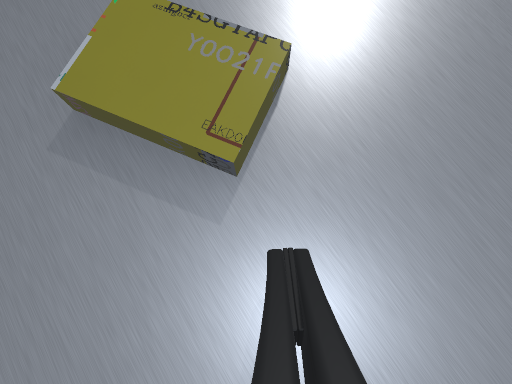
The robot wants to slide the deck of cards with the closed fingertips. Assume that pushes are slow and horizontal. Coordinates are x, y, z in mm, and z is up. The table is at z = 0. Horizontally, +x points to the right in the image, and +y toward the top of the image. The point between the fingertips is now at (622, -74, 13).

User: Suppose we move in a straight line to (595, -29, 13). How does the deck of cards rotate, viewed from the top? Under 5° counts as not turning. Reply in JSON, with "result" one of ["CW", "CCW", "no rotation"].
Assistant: {"result": "no rotation"}

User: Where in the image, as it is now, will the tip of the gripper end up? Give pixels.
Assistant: (216, 142)

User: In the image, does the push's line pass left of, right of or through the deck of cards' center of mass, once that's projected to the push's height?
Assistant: Through it

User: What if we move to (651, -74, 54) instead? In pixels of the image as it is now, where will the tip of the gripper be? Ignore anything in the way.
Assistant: (423, 241)

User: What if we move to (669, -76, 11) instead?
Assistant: (413, 260)
